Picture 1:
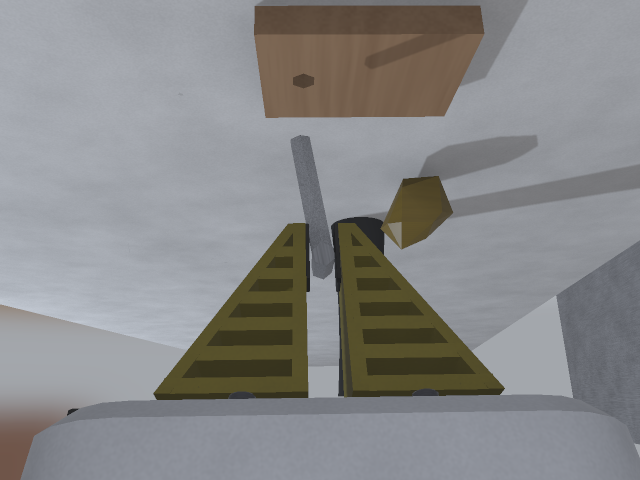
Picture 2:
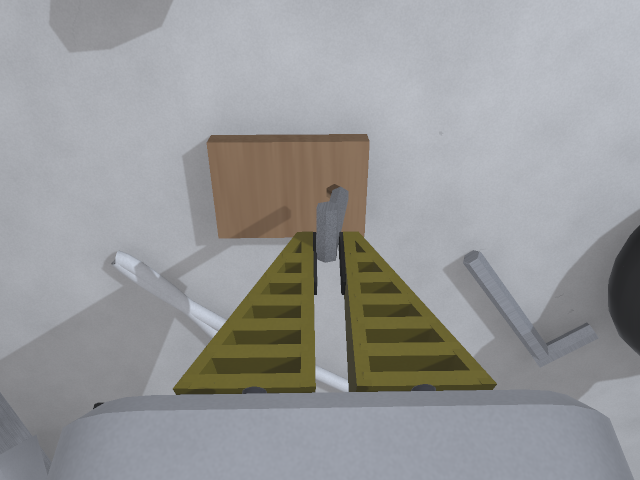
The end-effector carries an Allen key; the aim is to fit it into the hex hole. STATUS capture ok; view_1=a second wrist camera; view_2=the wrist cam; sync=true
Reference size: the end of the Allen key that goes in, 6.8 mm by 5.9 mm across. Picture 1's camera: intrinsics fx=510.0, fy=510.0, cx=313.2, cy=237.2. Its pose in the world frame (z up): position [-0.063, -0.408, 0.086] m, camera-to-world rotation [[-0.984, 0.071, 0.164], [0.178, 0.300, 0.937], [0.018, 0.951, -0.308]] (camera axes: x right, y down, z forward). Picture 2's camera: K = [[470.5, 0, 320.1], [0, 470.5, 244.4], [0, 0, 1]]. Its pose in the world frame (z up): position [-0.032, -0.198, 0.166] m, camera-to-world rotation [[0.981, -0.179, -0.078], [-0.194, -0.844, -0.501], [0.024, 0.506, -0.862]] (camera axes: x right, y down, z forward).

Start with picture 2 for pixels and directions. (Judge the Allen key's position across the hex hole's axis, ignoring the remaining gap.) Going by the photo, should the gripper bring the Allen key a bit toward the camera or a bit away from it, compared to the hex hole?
A bit away from the camera, 6.3 mm.

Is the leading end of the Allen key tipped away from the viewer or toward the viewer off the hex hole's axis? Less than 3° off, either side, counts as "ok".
ok

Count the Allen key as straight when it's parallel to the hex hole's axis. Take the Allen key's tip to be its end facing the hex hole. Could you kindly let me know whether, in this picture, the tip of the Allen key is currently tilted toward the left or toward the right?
The tip is tilted toward the right.

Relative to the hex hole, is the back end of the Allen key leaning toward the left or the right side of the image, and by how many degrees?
Toward the left side, 9 degrees

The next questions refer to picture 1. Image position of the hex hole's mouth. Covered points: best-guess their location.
(303, 81)

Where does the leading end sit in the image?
(299, 139)

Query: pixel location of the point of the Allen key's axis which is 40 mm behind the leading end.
(324, 263)

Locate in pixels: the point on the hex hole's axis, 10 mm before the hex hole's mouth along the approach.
(303, 109)

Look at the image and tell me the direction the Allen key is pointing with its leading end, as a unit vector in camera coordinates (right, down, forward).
[-0.18, -0.94, 0.30]

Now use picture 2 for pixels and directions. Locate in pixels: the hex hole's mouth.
(334, 192)

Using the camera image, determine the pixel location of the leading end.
(340, 194)

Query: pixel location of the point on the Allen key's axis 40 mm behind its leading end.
(326, 250)

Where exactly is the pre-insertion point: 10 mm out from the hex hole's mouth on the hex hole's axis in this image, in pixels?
(335, 202)

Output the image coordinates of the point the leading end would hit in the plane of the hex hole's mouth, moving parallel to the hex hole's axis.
(338, 177)

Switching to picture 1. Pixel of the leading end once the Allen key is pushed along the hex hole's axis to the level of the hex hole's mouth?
(299, 93)

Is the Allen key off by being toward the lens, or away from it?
Away from the lens, 6.5 mm.

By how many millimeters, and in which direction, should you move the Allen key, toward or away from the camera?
6.5 mm toward the camera
